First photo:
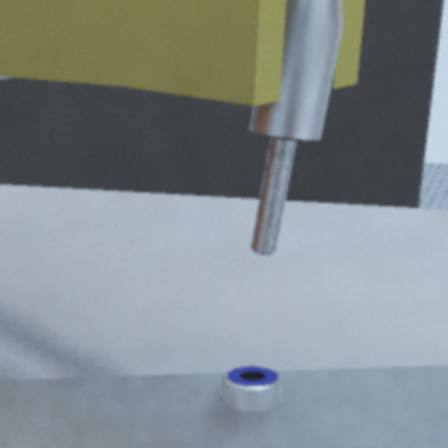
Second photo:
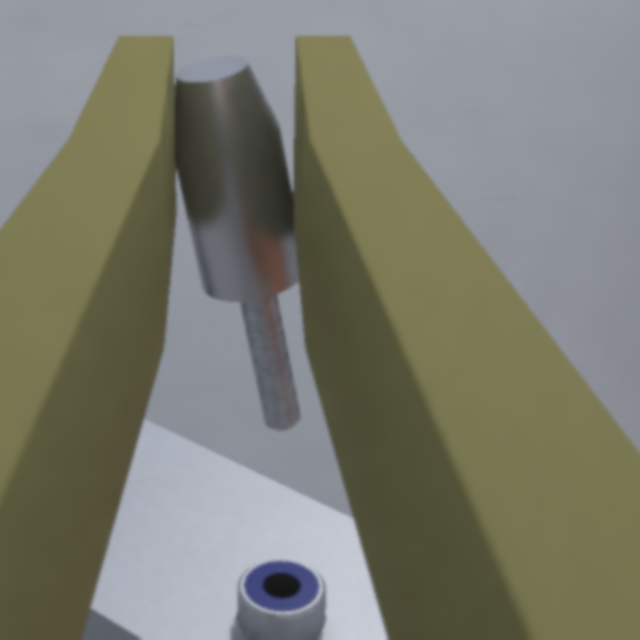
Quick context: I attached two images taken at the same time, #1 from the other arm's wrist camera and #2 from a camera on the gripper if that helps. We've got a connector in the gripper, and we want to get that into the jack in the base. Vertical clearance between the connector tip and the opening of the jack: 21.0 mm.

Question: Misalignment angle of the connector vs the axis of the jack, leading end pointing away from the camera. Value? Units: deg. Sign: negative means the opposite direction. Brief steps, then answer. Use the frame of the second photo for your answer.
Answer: If it were straight, the connector would be seen about 56° from end-on
It's seen about 57° from end-on
Its top leans 57 - 56 = 1° further from the camera, so its leading end points nearer to the camera
Final answer: -1
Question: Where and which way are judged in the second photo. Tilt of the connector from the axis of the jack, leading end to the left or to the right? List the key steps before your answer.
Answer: Leading end at [283, 423]
30 mm back along its center line: [232, 169]
If it were straight, that would be at [287, 166]
The difference has a component of 55.3 px to the left
At about 10.08 px/mm, that's 55.3 / 10.08 = 5.5 mm
Its top leans asin(5.5 / 30) = 11° that way, so its leading end points to the right
Final answer: Right
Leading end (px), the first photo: [262, 253]
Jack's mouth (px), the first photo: [252, 376]
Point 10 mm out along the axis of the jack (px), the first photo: [255, 319]
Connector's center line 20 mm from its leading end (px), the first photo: [287, 120]
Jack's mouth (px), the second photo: [281, 585]
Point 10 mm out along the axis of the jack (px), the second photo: [282, 512]
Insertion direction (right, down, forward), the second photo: [0.00, 0.93, 0.37]
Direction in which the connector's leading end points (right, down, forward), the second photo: [0.18, 0.92, 0.35]
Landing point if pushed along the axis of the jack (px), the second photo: [281, 582]
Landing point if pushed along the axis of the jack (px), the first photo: [255, 377]
